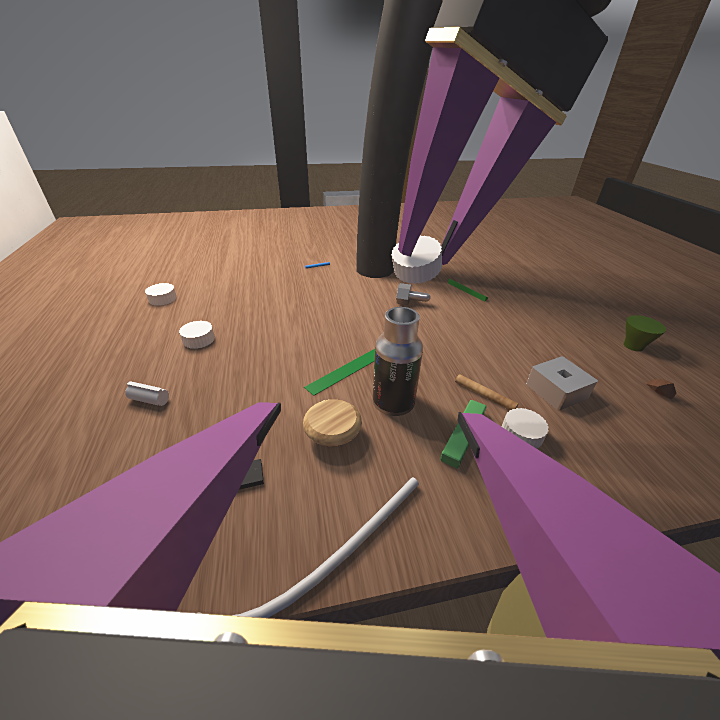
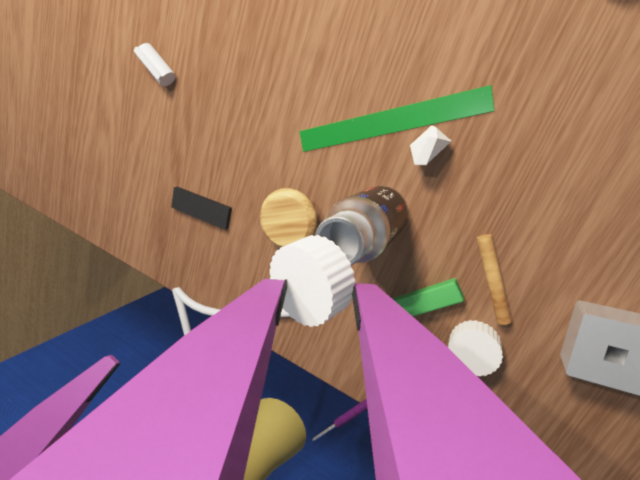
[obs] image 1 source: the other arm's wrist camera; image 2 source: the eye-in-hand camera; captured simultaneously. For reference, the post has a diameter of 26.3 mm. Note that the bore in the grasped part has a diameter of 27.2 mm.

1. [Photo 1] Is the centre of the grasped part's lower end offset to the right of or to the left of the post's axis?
right
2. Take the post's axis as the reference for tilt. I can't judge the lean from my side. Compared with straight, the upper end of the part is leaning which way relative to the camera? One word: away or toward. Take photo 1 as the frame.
toward
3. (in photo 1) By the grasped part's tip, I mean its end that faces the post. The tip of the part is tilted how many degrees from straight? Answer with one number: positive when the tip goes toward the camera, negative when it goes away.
-16°
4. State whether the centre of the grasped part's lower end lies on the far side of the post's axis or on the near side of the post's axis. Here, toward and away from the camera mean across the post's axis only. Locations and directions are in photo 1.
far side
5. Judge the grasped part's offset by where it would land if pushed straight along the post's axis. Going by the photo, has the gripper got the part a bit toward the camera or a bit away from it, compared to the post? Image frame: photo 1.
A bit away from the camera, 2.0 mm.
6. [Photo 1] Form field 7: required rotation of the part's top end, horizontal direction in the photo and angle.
Right, 10°
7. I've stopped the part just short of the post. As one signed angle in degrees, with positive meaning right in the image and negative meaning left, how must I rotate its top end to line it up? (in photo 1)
10°
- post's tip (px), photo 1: (402, 315)
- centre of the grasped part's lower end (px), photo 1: (417, 267)
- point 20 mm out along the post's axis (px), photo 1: (404, 291)
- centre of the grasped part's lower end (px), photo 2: (322, 274)
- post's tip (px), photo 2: (338, 242)
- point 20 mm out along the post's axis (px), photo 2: (323, 253)
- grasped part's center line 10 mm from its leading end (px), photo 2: (306, 282)
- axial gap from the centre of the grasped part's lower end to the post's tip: 38.1 mm
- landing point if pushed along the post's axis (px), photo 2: (351, 250)
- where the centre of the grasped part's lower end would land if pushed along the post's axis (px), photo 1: (412, 314)
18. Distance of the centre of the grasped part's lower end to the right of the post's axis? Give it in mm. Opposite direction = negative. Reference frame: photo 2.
7.0
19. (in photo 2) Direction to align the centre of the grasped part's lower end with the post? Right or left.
left
